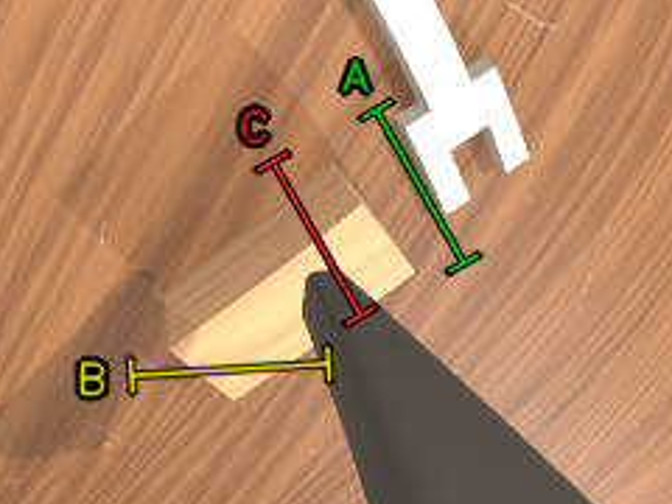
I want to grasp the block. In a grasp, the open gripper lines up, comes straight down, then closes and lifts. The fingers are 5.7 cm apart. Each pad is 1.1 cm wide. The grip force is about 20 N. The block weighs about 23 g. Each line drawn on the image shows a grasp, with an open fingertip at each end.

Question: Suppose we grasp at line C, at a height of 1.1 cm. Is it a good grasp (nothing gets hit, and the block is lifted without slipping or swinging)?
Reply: Yes
